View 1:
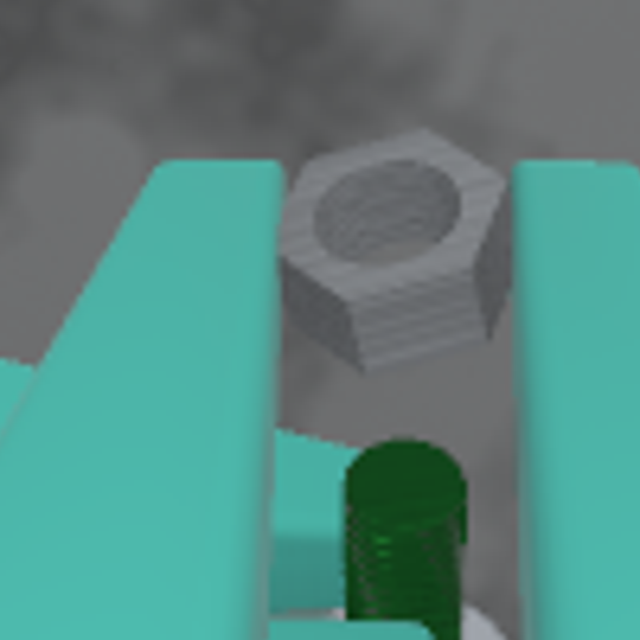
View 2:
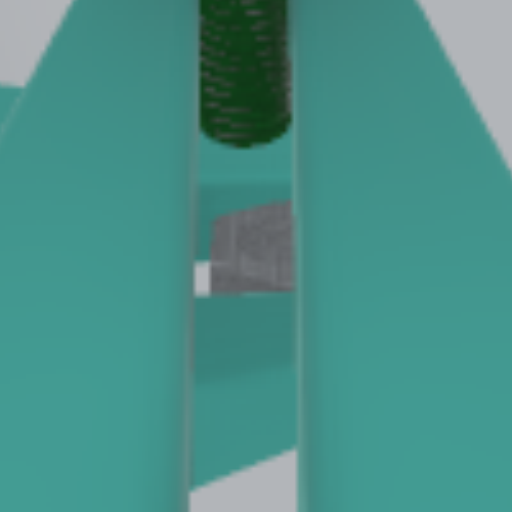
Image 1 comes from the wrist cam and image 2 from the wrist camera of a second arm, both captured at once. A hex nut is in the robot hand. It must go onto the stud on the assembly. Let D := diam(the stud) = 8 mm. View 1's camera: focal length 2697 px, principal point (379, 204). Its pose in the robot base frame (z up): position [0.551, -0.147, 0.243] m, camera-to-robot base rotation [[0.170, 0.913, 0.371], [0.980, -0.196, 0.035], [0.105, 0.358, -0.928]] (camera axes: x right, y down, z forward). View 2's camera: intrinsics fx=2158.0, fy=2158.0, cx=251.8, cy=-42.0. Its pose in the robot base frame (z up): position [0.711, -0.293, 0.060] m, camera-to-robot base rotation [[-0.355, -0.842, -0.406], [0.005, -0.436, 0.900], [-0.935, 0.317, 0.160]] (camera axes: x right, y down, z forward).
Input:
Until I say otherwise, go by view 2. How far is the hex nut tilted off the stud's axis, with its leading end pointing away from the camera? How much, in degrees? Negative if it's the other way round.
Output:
10
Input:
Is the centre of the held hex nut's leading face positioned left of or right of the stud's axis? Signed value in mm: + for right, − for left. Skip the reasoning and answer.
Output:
3.7
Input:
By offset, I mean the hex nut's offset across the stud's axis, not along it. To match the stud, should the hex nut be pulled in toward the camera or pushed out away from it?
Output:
Pulled in
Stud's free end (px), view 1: (404, 481)
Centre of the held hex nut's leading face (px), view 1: (406, 292)
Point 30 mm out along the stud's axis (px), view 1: (405, 117)
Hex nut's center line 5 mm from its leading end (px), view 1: (392, 233)
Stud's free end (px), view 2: (243, 120)
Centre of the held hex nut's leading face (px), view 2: (288, 238)
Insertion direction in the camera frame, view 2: [0.01, -0.84, -0.54]
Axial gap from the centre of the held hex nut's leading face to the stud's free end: 12.8 mm
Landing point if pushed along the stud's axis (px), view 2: (290, 114)
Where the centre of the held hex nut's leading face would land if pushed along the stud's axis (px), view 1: (406, 436)
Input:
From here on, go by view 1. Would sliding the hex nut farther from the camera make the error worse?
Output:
Yes
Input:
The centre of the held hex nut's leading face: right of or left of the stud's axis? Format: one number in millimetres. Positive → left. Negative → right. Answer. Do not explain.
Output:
-0.1
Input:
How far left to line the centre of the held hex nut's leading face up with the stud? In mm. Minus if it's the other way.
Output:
0.1
